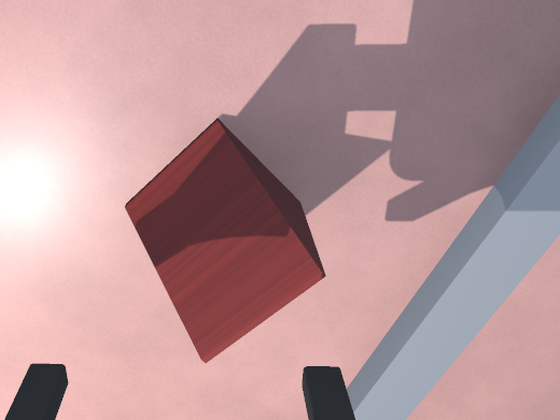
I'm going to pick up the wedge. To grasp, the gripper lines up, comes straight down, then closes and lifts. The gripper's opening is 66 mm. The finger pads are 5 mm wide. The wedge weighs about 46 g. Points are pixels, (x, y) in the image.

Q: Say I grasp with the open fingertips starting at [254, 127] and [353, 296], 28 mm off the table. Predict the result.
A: It slips out as the fingers close.
